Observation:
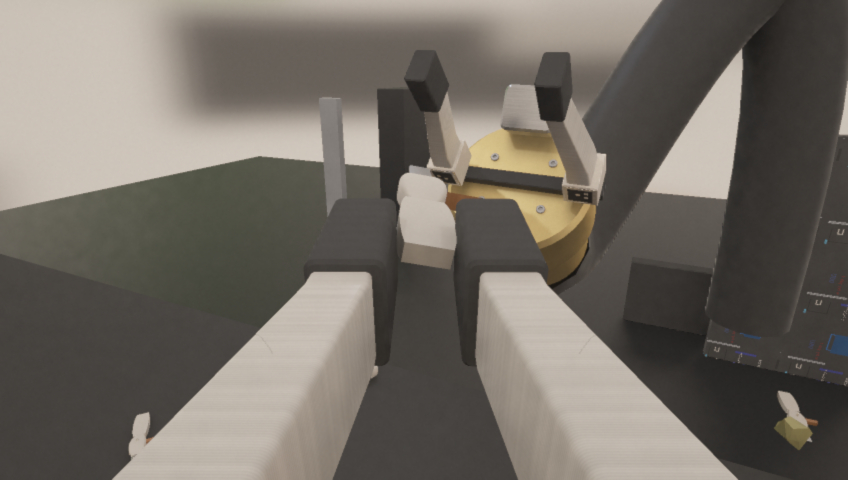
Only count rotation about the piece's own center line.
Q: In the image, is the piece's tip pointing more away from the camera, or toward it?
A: Away
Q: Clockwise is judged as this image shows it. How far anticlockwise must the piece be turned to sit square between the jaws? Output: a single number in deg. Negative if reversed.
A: 10.8
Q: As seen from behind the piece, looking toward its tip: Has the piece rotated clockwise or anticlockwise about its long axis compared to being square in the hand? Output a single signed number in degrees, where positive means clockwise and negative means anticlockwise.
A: 10.8
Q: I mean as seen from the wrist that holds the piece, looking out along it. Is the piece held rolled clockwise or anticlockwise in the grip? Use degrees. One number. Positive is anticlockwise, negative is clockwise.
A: -10.8
